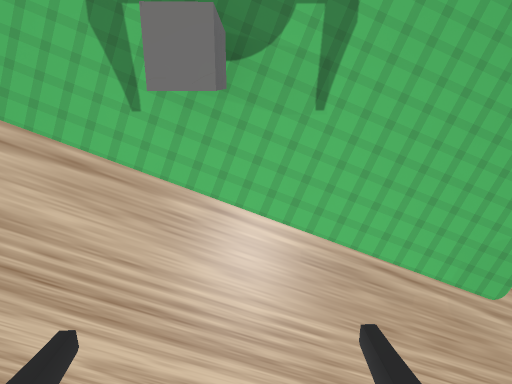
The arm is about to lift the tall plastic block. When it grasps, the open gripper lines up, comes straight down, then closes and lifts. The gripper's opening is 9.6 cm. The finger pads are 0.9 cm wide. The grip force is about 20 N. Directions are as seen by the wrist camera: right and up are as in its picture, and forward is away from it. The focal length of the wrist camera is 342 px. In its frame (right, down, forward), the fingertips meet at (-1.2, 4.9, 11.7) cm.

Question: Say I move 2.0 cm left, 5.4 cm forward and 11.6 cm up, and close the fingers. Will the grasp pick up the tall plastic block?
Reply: Yes

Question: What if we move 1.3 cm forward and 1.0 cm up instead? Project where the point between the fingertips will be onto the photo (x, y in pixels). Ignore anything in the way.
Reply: (223, 295)

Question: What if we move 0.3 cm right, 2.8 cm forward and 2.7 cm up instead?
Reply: (233, 243)
